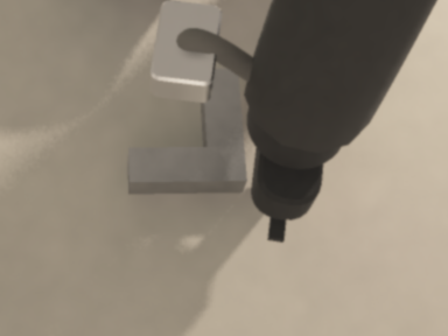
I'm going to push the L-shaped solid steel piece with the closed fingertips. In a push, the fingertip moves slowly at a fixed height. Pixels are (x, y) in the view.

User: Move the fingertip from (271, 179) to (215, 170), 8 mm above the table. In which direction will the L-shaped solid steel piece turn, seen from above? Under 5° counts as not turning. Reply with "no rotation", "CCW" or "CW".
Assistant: CW

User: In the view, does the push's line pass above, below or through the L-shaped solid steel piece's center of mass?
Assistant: Below it

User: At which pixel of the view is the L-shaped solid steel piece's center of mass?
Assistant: (201, 145)

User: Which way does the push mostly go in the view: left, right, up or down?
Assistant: left
